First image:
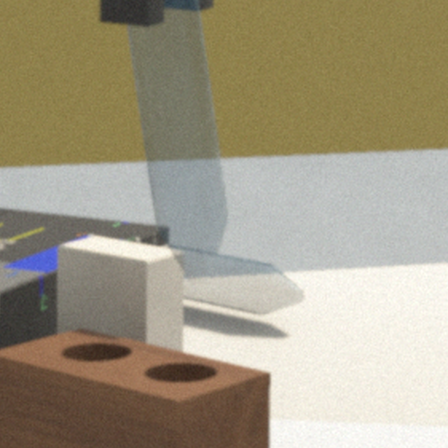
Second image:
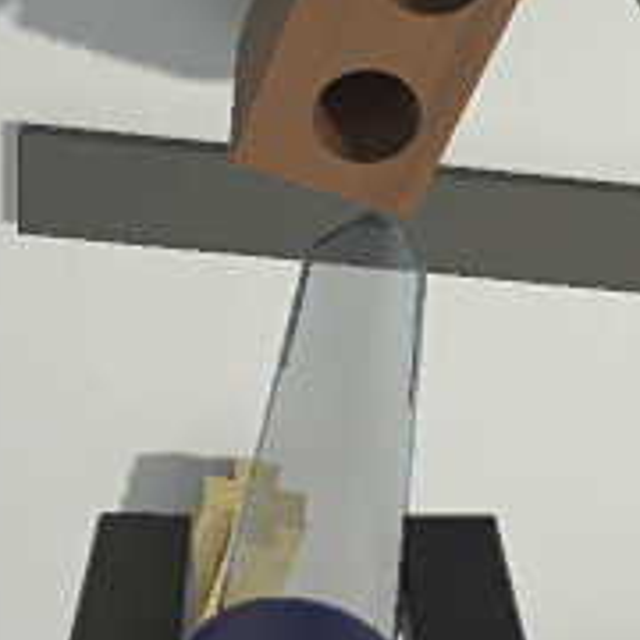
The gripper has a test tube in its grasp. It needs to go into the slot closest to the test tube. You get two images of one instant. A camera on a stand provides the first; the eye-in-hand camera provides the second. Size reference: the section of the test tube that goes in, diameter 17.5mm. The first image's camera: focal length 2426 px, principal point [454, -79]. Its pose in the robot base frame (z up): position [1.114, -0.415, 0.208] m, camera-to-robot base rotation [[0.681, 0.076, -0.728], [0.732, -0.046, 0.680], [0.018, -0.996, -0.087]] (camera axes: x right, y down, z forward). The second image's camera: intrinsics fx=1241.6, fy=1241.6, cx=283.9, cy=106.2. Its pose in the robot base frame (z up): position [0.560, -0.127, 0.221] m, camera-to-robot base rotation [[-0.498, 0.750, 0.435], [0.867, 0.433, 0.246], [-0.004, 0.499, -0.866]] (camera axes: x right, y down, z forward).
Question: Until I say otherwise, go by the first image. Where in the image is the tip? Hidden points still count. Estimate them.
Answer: [201, 283]

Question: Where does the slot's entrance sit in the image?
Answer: [180, 372]

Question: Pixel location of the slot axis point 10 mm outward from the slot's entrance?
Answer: [181, 332]

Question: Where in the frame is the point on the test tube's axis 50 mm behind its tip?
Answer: [173, 86]

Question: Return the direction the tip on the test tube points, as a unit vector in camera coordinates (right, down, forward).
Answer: [0.11, 0.97, 0.19]

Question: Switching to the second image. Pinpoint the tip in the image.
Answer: [372, 224]

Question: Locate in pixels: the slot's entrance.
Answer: [366, 117]

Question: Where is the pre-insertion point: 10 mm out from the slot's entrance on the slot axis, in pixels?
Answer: [369, 149]

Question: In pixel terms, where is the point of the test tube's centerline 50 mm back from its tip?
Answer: [337, 440]

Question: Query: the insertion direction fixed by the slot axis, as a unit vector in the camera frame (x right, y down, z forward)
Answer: [0.00, -0.50, 0.87]

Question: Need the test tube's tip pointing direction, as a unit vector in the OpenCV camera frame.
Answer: [0.15, -0.41, 0.90]

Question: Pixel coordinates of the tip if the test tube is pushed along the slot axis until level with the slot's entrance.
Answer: [364, 144]

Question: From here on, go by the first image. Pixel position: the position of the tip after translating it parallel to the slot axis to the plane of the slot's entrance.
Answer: [200, 374]

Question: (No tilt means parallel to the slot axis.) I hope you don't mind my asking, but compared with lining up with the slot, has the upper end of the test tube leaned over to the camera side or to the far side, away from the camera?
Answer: Camera side

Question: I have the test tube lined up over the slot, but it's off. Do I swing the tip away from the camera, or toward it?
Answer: Toward the camera.

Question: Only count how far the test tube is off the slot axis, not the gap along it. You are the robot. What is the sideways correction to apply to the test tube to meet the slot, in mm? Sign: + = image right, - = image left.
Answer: -4.8 mm

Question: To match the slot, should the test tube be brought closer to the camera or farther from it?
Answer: Farther

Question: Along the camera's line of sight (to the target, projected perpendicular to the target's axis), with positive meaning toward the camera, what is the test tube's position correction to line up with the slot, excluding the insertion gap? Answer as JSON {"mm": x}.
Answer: {"mm": -2.1}

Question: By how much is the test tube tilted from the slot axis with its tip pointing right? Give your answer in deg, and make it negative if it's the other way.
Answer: 8

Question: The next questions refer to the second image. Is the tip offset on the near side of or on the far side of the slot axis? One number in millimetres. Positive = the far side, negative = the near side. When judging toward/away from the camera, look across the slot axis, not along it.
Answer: 5.2

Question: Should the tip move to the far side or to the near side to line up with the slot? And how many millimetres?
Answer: Near side, 5.2 mm

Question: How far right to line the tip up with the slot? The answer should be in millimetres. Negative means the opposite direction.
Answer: 0.7
